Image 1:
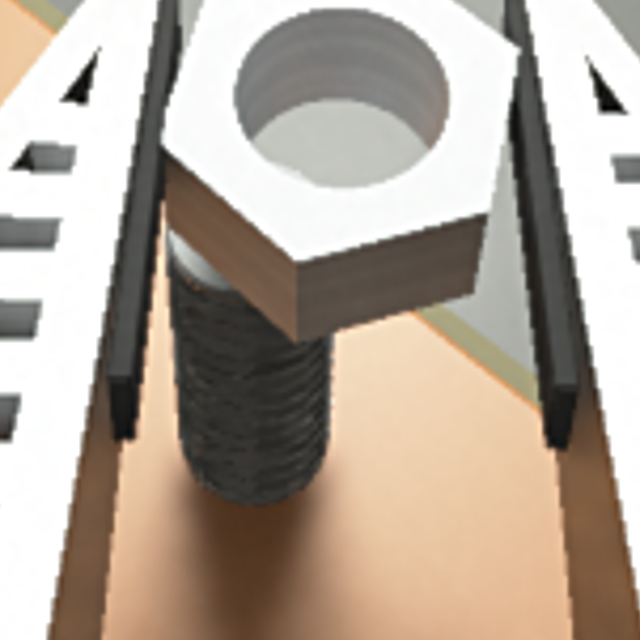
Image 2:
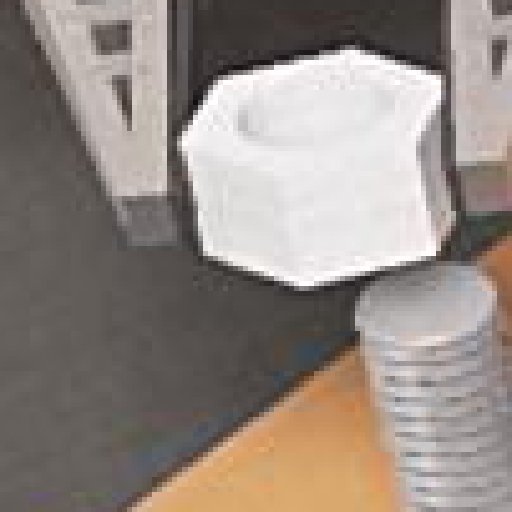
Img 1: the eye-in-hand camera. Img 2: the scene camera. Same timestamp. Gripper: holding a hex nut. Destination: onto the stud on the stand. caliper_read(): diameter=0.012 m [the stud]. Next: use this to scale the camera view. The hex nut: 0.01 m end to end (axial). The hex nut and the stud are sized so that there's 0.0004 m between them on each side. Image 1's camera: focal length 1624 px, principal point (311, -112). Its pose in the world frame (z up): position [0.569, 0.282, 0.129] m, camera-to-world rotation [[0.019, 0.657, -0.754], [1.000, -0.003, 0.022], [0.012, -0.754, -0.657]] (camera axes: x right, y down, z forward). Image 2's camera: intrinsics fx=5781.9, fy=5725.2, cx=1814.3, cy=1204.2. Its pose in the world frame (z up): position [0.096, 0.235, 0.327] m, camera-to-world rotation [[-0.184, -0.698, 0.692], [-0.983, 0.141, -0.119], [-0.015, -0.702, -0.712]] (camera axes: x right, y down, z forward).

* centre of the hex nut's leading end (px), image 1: (338, 185)
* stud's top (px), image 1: (250, 224)
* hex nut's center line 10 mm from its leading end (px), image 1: (342, 95)
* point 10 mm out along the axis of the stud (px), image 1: (248, 125)
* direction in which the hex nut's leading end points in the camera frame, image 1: [-0.01, 0.66, 0.75]
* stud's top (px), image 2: (425, 300)
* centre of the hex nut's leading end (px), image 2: (339, 224)
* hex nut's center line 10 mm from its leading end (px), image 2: (315, 114)
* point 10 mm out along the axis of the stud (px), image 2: (402, 202)
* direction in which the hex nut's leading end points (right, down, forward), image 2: [0.04, 0.79, 0.61]
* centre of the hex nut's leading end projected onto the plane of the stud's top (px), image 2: (356, 292)
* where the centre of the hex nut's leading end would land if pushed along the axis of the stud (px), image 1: (335, 252)
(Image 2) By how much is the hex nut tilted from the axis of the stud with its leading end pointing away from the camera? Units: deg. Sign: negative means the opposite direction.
-7.7
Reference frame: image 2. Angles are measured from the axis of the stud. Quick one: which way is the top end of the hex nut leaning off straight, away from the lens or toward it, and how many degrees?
Away from the lens, 7.7°
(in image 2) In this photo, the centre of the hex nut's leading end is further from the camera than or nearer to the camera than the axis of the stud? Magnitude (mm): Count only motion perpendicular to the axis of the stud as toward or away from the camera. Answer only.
3.0 mm further
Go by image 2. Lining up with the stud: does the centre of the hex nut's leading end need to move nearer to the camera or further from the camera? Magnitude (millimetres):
3.0 mm nearer
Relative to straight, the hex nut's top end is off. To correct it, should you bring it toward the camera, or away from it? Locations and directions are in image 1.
away
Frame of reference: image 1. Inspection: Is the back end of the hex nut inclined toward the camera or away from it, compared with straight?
The back end is inclined 7.8° toward the camera.
